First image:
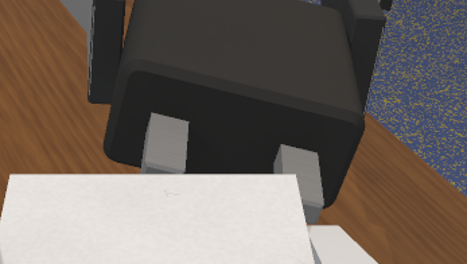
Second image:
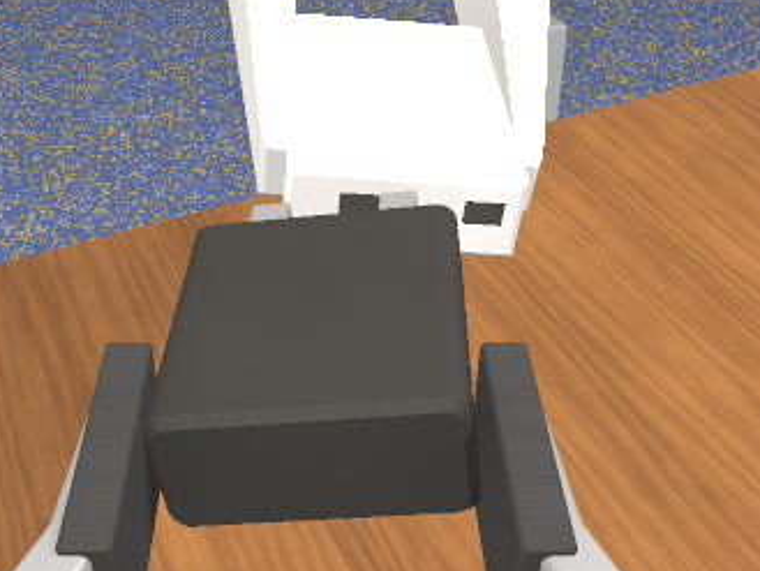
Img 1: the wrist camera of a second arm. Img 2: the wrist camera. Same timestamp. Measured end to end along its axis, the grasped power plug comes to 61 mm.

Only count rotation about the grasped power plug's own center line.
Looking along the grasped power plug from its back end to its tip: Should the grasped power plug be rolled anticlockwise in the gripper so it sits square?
no
